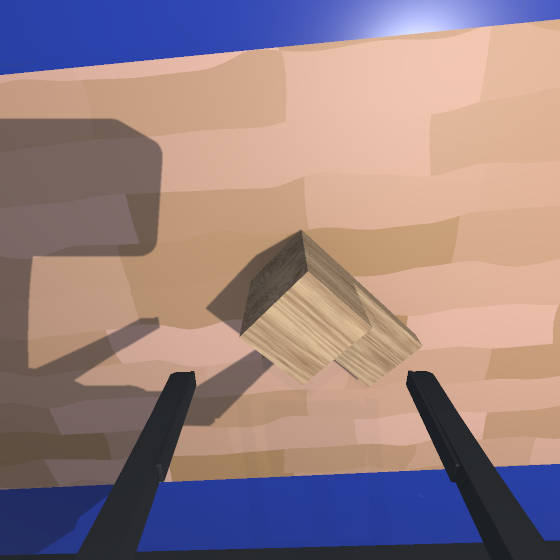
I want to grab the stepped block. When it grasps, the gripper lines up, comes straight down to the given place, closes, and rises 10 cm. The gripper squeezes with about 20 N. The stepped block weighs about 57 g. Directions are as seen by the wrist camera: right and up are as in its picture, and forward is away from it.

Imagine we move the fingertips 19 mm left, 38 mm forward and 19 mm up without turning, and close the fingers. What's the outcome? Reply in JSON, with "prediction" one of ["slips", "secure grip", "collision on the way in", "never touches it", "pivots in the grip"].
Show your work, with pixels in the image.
Open fingertips: (174, 309) and (331, 308)
Their height above the table: 34 mm
Way in: a finger hits the stepped block at (341, 326).
Answer: {"prediction": "collision on the way in"}

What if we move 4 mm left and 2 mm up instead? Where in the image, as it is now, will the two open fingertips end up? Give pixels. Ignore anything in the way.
(183, 373) and (394, 372)
